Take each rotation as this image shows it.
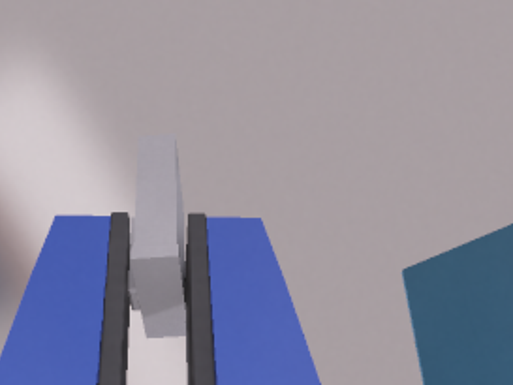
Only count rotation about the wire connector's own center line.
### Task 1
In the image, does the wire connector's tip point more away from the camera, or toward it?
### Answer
away
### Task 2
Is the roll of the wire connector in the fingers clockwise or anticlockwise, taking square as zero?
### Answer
anticlockwise
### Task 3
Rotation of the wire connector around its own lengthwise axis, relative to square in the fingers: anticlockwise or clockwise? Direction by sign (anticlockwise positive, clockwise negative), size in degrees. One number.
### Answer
7
